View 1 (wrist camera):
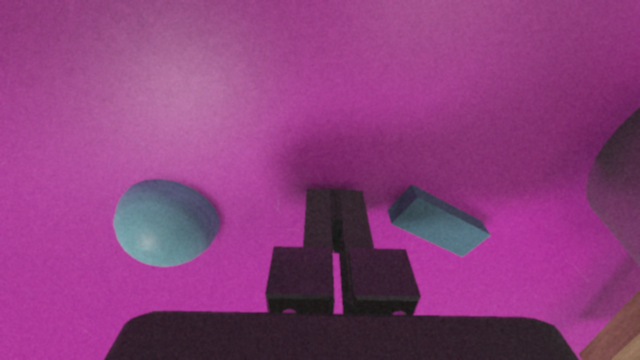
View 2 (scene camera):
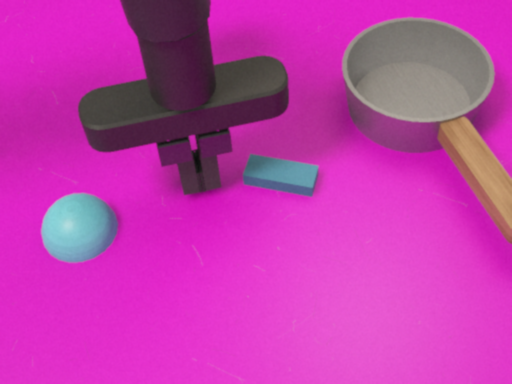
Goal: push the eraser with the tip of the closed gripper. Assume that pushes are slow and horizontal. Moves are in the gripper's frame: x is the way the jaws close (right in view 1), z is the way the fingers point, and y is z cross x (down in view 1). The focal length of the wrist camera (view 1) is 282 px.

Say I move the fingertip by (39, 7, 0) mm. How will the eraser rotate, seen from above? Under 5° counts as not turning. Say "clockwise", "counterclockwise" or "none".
none

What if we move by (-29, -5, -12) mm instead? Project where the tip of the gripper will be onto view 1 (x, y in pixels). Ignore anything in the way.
(277, 212)

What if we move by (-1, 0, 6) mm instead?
(331, 199)

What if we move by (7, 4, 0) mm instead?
(345, 211)
